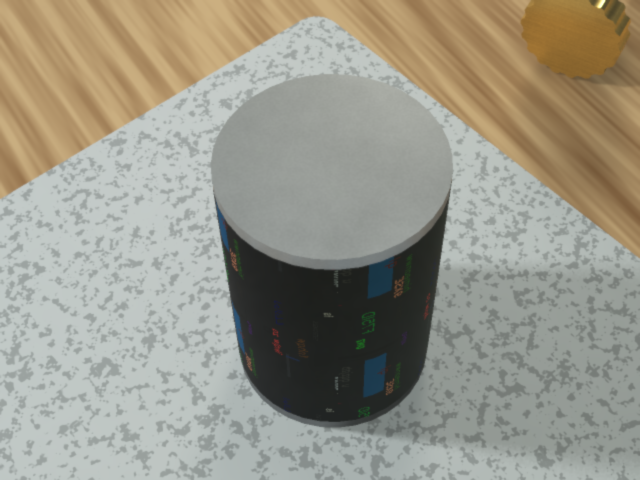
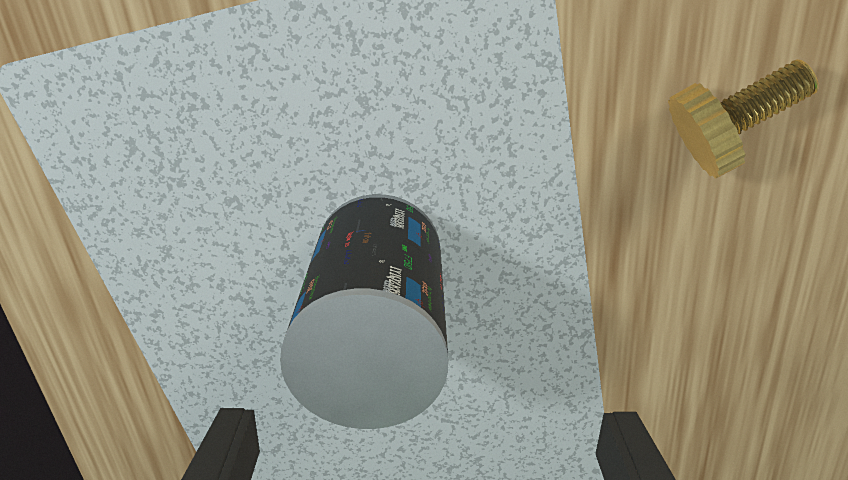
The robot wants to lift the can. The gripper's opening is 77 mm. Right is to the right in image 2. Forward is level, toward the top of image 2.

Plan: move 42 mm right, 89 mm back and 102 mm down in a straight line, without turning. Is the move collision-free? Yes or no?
Yes
